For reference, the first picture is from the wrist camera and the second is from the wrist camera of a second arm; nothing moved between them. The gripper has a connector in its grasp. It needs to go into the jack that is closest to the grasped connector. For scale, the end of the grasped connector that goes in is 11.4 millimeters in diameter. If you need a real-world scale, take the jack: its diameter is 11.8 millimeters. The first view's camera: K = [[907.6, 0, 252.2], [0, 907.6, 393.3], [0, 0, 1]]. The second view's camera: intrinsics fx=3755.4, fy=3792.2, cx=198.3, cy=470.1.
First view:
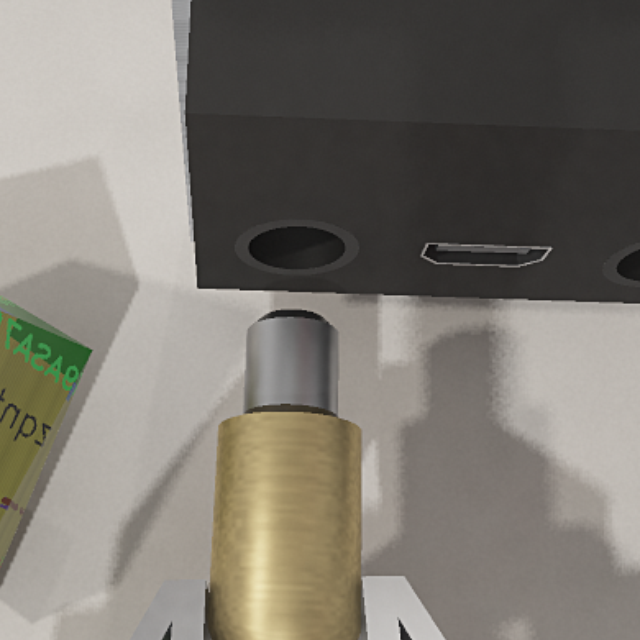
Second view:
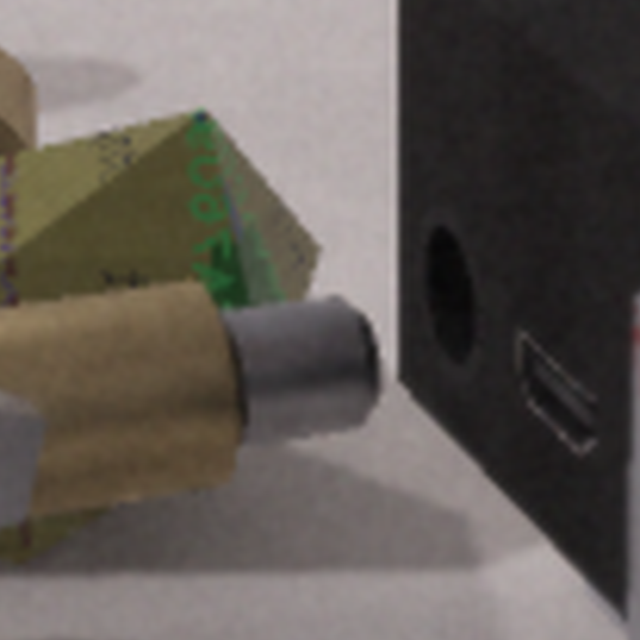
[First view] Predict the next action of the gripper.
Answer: Move the connector 5 mm towards the camera. Then slide it straight in.
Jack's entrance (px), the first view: x=296, y=248
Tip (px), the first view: x=293, y=321
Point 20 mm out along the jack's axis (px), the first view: x=294, y=407
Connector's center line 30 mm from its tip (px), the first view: x=285, y=567
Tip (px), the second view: x=366, y=359
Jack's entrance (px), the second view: x=450, y=294
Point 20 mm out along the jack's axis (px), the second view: x=224, y=329
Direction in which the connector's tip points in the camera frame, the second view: [0.96, -0.15, 0.25]
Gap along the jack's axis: 8 mm
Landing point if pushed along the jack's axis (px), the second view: x=450, y=346
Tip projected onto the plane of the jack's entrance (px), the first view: x=293, y=265
